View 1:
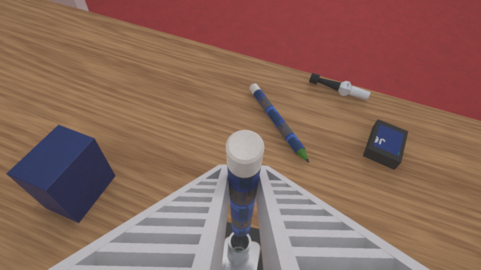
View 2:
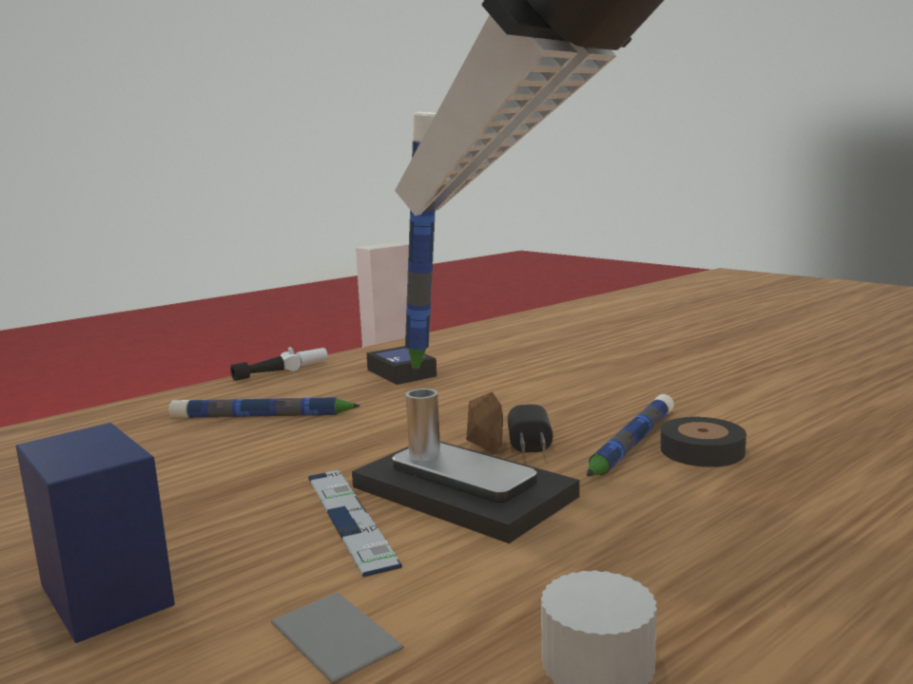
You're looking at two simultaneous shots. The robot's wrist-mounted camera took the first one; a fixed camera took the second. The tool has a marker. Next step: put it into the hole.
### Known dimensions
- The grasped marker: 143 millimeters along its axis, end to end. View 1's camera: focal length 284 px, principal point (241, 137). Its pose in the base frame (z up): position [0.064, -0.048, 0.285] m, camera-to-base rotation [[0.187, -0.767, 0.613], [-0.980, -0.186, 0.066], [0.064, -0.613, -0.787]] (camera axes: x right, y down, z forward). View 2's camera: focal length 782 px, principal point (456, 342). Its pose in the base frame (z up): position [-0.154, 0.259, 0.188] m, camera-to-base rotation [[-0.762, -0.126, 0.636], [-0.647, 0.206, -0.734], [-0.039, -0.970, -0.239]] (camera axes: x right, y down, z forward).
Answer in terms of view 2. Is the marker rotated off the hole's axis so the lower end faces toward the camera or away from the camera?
Away

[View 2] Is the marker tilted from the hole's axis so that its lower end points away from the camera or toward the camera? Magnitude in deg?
7° away

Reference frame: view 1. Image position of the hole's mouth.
(239, 241)

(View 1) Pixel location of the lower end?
(240, 232)

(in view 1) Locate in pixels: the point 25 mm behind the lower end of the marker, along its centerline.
(241, 224)

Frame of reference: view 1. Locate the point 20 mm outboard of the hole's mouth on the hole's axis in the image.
(241, 232)

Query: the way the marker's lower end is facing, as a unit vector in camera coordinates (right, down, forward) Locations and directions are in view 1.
[-0.01, 0.50, 0.87]

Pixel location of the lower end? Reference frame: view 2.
(415, 374)

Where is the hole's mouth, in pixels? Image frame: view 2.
(421, 393)

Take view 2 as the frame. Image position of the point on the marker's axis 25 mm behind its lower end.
(417, 333)

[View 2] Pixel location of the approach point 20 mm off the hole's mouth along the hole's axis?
(419, 359)

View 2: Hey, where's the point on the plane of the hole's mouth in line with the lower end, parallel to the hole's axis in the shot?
(416, 392)

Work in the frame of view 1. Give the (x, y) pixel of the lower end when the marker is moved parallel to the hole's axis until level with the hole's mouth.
(239, 237)
